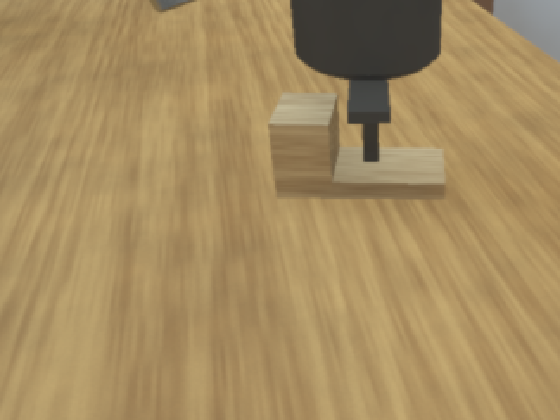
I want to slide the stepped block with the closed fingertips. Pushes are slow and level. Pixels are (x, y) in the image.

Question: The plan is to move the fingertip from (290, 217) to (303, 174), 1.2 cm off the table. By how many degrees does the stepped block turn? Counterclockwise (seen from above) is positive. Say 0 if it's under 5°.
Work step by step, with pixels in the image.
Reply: In the image, it goes mostly up.
The center of mass is at (334, 153). Projected to the push's height, it's at (334, 159).
The push's line passes left of the center of mass.
Pushing up, left of the center of mass, turns it clockwise.
Answer: -21
